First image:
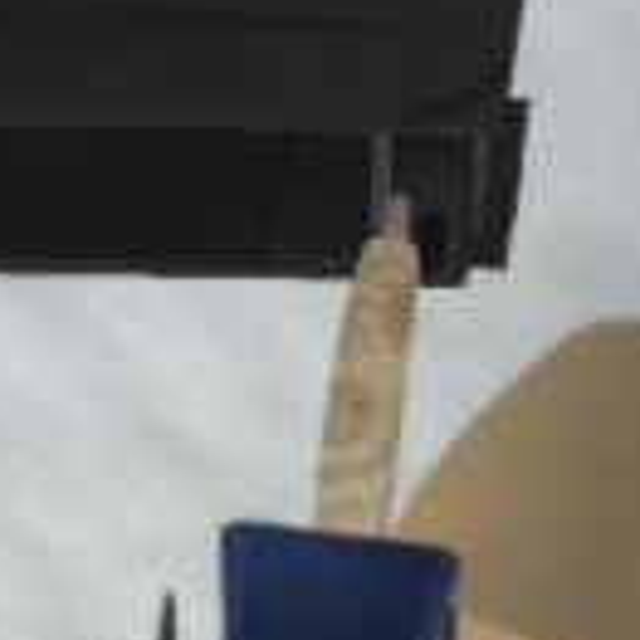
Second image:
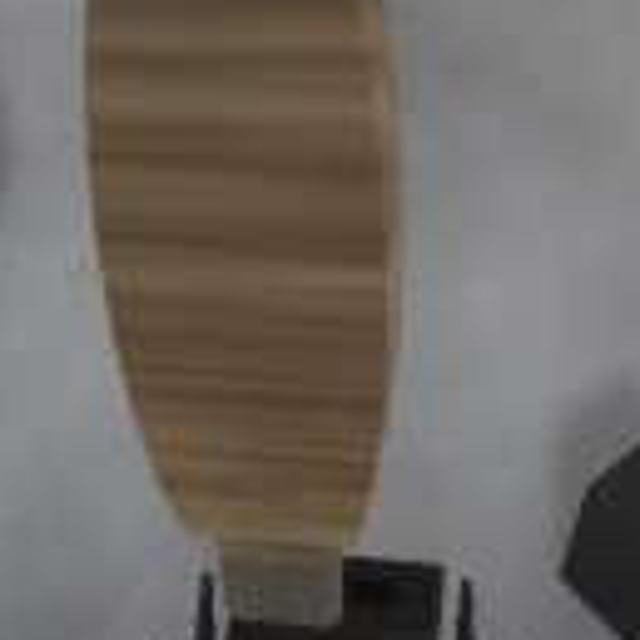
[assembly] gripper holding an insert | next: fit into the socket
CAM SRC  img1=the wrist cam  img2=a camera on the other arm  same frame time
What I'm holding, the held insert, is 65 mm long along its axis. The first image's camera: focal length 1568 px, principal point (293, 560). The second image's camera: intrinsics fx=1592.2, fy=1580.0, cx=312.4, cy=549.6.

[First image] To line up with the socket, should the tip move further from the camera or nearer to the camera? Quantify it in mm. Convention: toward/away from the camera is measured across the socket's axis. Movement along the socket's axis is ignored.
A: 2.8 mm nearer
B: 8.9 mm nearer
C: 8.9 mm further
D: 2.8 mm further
D
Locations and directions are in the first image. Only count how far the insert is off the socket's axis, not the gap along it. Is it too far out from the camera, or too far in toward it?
Too far in toward the camera, 2.8 mm.
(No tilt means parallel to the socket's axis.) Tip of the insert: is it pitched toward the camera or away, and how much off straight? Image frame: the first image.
Away, 3°
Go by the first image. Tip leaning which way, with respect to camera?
Away from the camera.
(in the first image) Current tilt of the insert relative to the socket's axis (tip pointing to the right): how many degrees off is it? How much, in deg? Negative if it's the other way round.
6
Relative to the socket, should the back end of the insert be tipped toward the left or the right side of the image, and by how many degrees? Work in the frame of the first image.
Toward the right side, 6 degrees
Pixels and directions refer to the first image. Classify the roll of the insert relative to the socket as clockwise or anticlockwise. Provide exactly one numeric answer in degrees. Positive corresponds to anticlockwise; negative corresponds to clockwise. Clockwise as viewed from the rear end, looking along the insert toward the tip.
-3
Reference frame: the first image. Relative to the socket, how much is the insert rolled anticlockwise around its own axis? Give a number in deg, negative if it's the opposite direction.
-3
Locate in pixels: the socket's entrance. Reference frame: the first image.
(429, 244)
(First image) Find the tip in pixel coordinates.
(397, 224)
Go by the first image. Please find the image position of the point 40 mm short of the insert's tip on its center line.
(335, 606)
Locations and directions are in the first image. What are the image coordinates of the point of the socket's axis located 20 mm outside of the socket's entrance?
(430, 426)
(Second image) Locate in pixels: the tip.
(283, 610)
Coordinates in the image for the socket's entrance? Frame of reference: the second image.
(339, 588)
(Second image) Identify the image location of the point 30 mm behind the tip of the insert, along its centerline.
(243, 111)
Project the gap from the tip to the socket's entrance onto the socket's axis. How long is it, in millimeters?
0.4 mm
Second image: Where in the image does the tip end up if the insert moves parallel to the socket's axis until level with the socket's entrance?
(283, 615)
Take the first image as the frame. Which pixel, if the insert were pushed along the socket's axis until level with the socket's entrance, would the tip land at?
(397, 221)
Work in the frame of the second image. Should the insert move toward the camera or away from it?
away
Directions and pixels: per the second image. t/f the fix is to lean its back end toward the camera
false
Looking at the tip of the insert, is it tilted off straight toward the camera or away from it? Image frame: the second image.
Away
